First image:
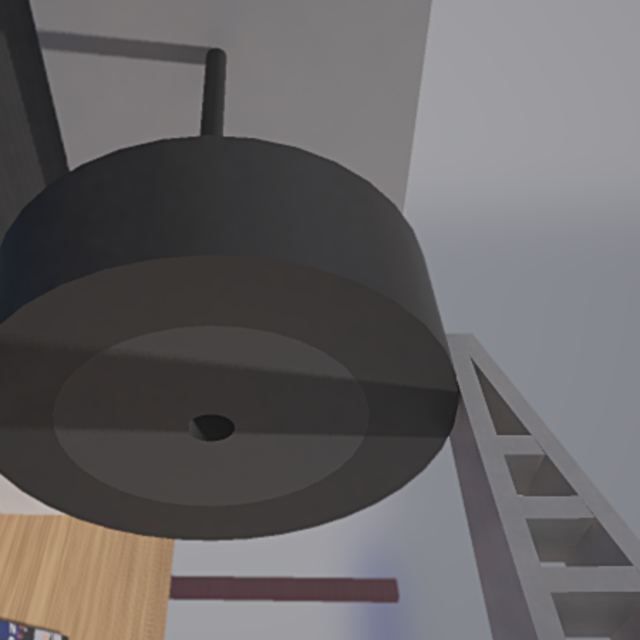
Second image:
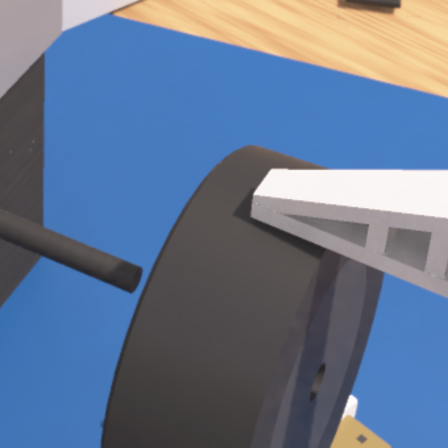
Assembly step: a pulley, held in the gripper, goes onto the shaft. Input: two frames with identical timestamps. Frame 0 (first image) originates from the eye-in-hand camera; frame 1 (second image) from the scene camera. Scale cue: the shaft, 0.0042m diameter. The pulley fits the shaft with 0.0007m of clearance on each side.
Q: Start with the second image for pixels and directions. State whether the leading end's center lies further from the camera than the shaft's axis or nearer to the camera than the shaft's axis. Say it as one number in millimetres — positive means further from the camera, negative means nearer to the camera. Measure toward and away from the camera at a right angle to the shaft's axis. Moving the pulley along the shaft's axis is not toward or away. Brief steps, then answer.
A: The second image: leading end at [190, 333], shaft at [136, 280]
The first image: leading end at [209, 305], shaft at [202, 276]
Let g be the gap along the axis, d the offset away from the second image's camera, and s the offset downward in the second image
s ≈ 3.9 mm
In the second image it looks 9.7 mm out along the axis: 0.96 g + 0.29 d = 9.7
In the first image it looks 1.2 mm across the axis (right is positive): -0.68 d - 0.73 s = 1.2
Solving: g = 11.9 mm, d = -6.0 mm
Answer: -6.0

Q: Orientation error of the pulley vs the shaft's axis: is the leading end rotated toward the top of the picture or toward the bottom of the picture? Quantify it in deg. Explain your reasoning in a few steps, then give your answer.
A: Leading end at [190, 333]
10 mm back along its center line: [256, 358]
If it were straight, that would be at [255, 360]
The difference has a component of 2.4 px toward the top of the picture
At about 7.33 px/mm, that's 2.4 / 7.33 = 0.3 mm
Its back end leans asin(0.3 / 10) = 2° that way, so its leading end points toward the bottom of the picture
Answer: 2 deg down

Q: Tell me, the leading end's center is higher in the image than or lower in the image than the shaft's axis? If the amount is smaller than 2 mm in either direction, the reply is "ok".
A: Lower

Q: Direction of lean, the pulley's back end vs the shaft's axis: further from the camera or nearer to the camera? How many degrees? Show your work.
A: If it were straight, the pulley would be seen about 76° from end-on
It's seen about 74° from end-on
Its back end leans 76 - 74 = 2° nearer to the camera, so its leading end points further from the camera
Answer: 2 deg nearer
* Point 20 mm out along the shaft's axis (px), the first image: [195, 387]
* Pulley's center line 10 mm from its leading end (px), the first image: [210, 366]
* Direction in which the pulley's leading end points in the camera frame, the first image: [0.00, -0.71, 0.70]
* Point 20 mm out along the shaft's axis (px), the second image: [261, 332]
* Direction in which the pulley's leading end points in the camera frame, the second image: [-0.87, -0.28, 0.40]
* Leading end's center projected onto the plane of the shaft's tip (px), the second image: [114, 301]
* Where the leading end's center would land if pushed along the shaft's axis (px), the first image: [213, 242]
